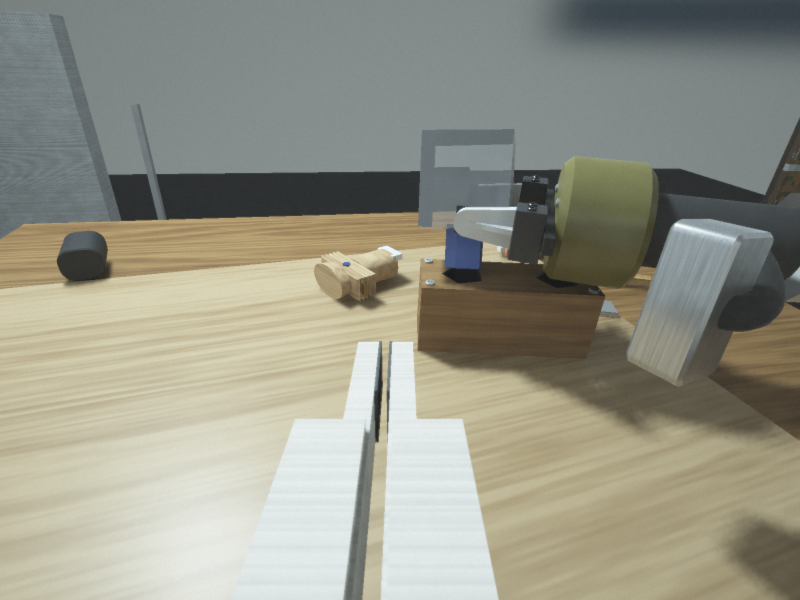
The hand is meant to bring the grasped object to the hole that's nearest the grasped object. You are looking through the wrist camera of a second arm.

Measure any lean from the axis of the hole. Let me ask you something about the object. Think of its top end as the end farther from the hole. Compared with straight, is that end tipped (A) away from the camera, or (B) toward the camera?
A
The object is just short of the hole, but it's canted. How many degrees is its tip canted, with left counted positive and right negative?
-4°
